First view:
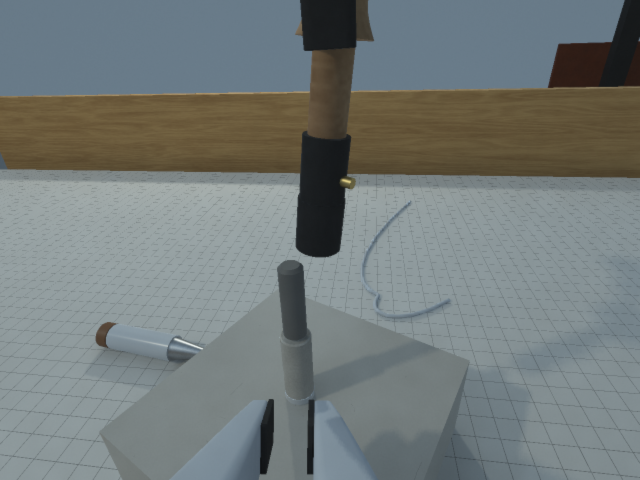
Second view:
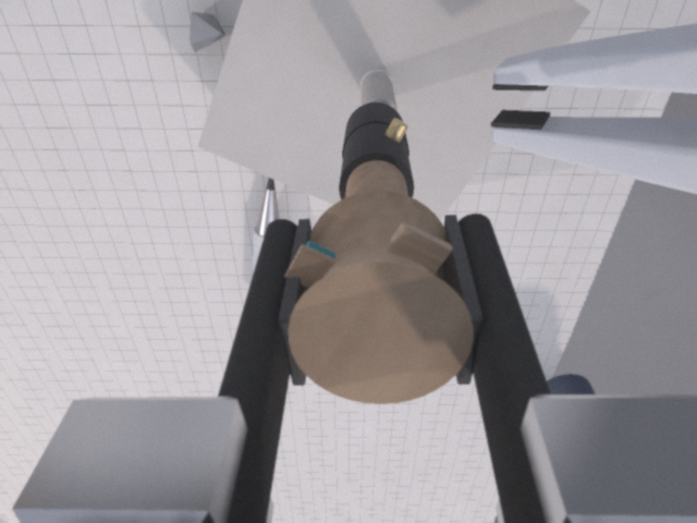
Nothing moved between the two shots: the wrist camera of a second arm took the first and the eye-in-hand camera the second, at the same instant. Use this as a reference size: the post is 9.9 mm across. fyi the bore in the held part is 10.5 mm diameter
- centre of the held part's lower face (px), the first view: [317, 246]
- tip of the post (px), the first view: [290, 264]
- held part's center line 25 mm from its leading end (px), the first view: [323, 181]
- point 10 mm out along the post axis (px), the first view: [288, 240]
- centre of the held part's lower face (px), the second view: [375, 132]
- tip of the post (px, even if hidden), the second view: [384, 156]
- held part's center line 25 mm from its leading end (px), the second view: [375, 163]
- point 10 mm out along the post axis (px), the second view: [385, 171]
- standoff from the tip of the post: 6 mm
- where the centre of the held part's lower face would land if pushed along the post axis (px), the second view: [374, 123]
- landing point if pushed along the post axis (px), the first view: [318, 261]
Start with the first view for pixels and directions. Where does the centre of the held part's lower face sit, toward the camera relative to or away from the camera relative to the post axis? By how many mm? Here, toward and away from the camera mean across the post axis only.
1 mm away
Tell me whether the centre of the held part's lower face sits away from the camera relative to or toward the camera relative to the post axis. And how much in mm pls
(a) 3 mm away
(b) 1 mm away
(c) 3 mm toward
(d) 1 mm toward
b
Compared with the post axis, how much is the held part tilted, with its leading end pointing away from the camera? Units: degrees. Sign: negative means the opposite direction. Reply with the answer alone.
0
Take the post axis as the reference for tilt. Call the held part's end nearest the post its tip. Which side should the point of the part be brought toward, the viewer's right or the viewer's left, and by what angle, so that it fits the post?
The viewer's right, 6°
